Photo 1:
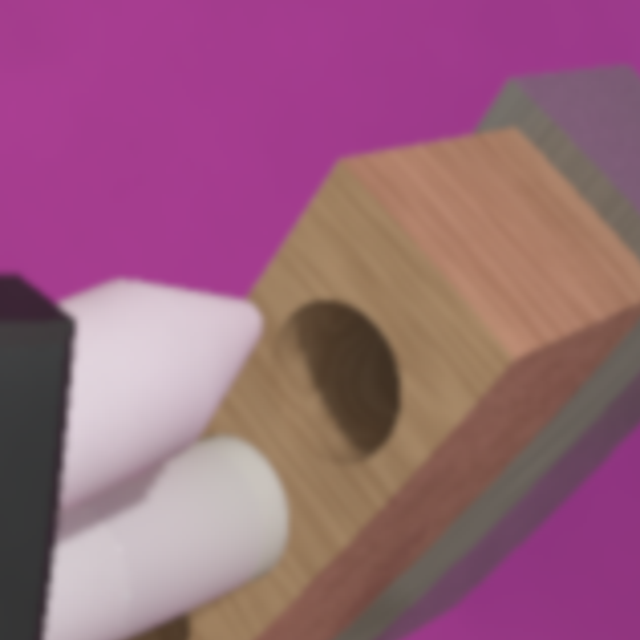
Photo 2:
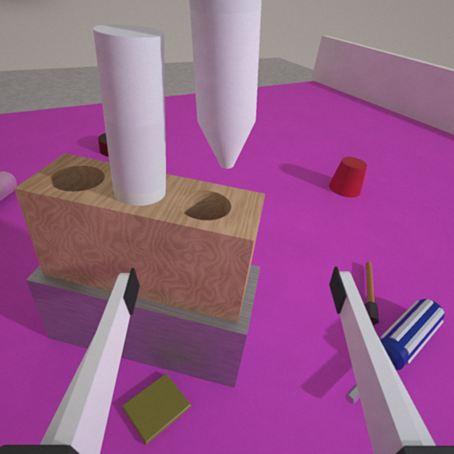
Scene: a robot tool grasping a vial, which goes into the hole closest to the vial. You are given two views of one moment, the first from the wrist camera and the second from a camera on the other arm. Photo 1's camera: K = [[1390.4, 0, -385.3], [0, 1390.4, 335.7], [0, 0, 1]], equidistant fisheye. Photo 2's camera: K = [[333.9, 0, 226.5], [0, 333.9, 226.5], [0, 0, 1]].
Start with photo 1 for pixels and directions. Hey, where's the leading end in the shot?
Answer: (245, 321)

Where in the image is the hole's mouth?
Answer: (334, 382)

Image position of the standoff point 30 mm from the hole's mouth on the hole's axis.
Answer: (222, 423)

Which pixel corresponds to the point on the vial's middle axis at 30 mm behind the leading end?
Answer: (115, 381)

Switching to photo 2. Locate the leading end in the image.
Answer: (227, 165)

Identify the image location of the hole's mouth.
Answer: (205, 204)

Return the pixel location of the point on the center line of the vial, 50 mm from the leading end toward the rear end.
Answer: (225, 60)

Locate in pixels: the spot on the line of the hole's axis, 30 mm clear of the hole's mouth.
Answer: (208, 152)

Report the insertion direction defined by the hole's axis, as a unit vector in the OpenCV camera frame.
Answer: [-0.10, 0.78, 0.61]

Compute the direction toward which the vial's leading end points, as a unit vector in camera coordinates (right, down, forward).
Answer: [0.01, 0.76, 0.65]

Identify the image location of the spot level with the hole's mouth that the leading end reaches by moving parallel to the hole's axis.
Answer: (223, 195)

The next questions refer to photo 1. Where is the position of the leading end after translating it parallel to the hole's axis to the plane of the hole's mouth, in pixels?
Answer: (314, 301)

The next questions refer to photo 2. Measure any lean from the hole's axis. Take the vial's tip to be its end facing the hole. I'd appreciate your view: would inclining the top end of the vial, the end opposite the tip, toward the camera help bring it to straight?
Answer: No

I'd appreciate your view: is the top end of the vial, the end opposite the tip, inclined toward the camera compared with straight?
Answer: Yes

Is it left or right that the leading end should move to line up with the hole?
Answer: Left

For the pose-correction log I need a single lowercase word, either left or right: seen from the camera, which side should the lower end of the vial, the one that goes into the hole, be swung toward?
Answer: left

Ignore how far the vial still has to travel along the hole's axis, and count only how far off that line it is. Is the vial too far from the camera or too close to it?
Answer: Too far from the camera, by 10.1 mm.

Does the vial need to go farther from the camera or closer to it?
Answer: Closer to the camera, by 10.1 mm.

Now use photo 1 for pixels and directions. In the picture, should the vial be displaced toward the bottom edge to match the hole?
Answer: Yes

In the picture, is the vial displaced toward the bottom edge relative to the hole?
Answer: No

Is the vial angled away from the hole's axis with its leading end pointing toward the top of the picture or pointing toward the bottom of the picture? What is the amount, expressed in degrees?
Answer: Up, 6°

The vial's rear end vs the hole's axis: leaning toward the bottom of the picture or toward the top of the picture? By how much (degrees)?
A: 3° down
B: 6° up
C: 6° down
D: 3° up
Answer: C
